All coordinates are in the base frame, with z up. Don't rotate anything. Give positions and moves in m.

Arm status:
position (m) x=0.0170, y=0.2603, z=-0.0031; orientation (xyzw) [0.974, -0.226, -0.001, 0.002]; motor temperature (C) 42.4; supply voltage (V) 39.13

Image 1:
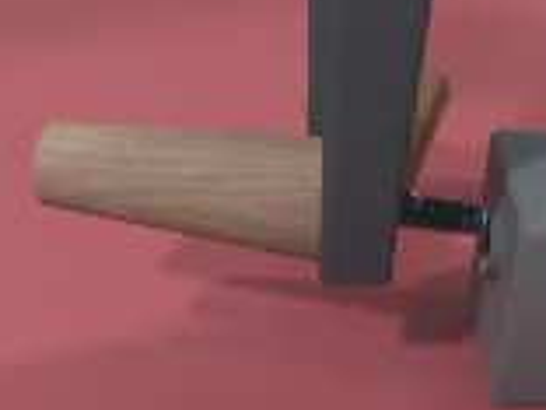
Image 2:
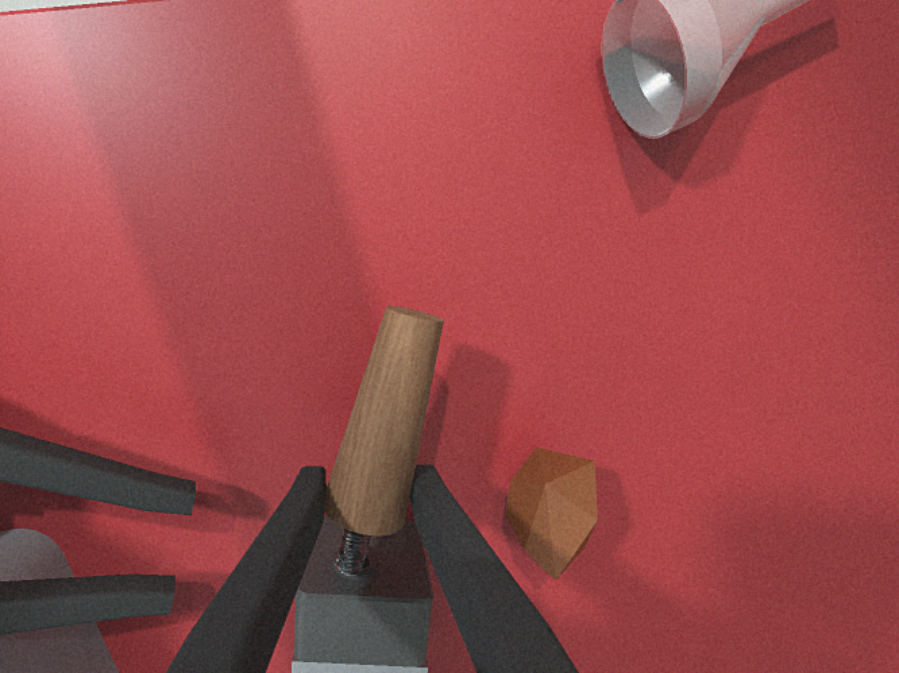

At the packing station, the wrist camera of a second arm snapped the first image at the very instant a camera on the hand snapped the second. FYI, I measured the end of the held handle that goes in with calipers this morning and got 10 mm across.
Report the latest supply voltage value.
39.13 V

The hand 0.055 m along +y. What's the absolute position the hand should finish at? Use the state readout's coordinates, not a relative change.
x=0.0170, y=0.3153, z=-0.0031
